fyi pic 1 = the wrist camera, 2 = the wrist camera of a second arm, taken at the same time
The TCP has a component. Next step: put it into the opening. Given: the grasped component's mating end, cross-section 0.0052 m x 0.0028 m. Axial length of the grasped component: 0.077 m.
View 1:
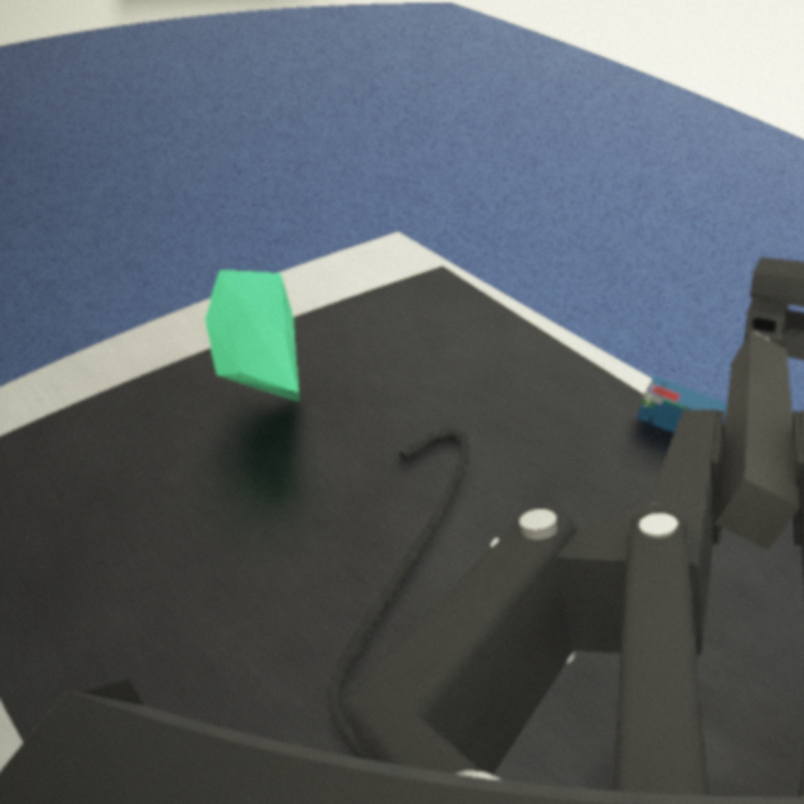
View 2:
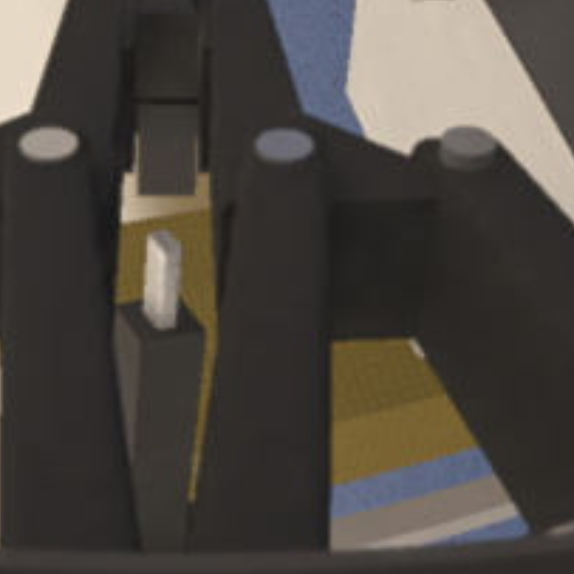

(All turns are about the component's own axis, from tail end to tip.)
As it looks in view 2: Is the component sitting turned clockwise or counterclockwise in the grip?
counterclockwise

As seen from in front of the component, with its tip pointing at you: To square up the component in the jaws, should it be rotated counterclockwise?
no

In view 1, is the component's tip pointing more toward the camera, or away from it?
away

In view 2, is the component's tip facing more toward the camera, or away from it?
toward
